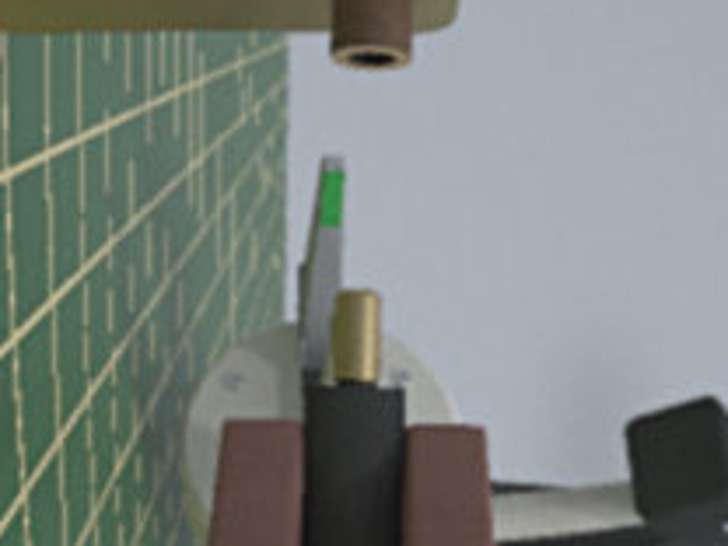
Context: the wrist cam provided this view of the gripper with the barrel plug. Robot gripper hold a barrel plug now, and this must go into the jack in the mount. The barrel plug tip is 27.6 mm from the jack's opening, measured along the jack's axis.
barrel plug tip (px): (358, 290)
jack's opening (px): (371, 58)
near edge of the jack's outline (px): (371, 51)
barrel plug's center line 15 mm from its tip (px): (354, 423)
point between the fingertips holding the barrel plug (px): (353, 464)
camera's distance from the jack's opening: 15.0 cm
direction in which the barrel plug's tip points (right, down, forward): [0.03, -1.00, -0.04]
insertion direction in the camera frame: [0.03, -1.00, -0.04]
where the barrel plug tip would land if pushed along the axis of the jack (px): (364, 57)
